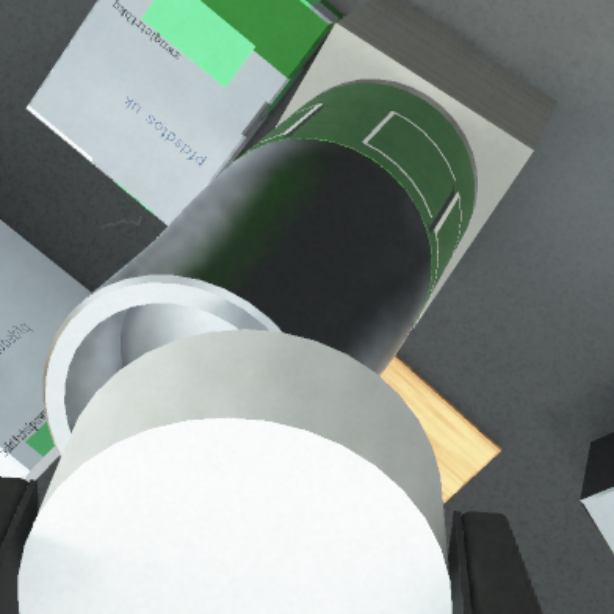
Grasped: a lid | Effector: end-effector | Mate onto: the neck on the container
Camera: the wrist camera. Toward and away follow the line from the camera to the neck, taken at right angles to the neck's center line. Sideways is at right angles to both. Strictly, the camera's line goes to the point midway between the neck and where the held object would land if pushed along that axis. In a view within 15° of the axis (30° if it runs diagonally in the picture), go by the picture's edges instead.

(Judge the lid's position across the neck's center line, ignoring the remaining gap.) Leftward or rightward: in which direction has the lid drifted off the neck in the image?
Rightward
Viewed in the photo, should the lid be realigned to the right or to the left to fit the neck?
Left
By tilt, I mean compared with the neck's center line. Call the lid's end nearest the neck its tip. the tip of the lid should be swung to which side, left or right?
right
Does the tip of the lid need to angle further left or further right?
Further right
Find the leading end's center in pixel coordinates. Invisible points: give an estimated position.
[251, 501]
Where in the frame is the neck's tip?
[177, 417]
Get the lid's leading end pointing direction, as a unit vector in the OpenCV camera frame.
[0.02, -0.36, 0.93]
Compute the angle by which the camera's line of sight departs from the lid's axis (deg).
33°
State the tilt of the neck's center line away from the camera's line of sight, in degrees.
34°
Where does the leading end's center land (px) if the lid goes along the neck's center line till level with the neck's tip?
[292, 436]
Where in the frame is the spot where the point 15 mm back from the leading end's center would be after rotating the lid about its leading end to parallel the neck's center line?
[202, 577]
